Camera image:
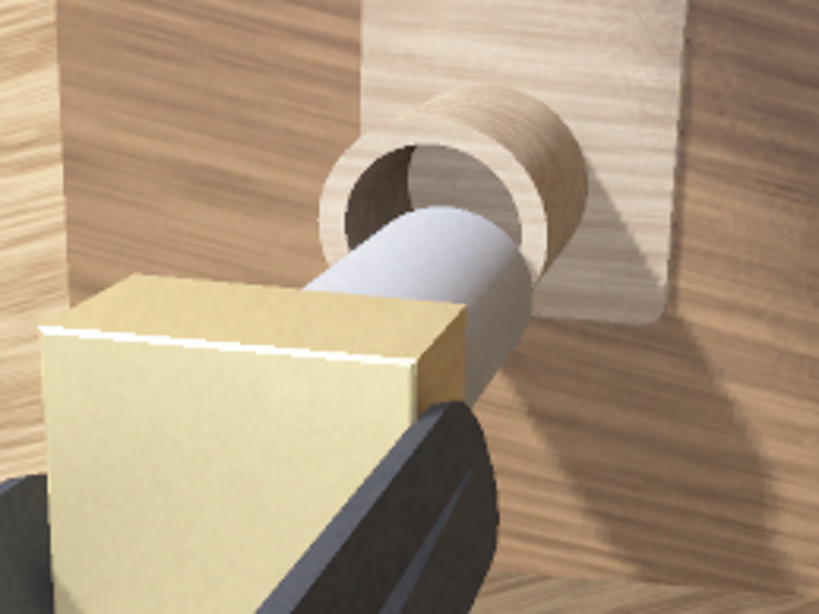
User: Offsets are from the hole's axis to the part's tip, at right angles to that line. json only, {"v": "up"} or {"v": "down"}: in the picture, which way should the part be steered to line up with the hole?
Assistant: {"v": "up"}
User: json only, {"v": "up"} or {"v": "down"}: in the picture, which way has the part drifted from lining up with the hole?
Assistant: {"v": "down"}
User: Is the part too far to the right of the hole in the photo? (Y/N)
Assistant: Y
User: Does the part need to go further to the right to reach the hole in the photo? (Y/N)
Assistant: N
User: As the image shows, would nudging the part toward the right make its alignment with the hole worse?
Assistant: Yes
